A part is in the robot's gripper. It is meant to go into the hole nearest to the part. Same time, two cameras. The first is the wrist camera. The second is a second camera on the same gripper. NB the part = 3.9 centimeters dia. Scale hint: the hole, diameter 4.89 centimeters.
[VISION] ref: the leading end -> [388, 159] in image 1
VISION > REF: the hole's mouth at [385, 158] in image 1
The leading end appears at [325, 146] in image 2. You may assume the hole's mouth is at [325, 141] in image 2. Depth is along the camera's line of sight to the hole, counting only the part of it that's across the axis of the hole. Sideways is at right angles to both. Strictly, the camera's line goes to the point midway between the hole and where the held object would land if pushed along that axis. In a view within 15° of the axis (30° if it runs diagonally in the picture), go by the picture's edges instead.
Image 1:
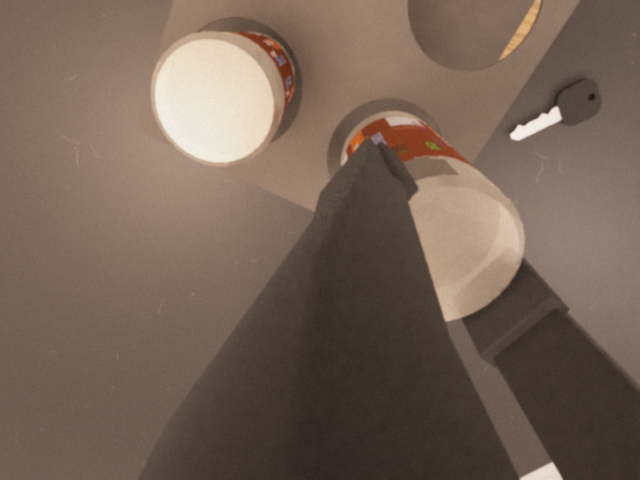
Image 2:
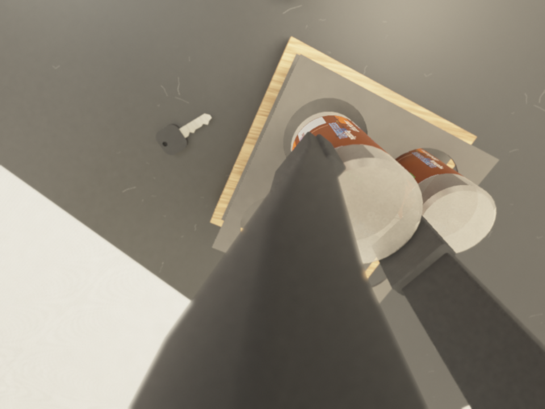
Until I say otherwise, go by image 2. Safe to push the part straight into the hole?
Yes. It's lined up and straight, so slide it straight in.
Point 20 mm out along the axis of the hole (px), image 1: [392, 172]
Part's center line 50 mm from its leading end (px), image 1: [412, 203]
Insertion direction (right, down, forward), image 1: [0.01, -0.43, 0.90]
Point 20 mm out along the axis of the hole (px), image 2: [330, 151]
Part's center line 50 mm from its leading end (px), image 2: [342, 178]
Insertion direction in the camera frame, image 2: [0.01, -0.44, 0.90]
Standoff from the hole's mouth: 5 mm
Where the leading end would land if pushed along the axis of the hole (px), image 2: [323, 144]
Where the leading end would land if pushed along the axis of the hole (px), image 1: [386, 155]
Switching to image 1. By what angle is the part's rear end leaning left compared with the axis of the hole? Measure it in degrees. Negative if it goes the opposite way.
0
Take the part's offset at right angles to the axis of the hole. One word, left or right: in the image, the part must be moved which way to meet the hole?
left
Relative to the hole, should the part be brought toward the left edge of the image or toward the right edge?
It should be brought toward the left edge.
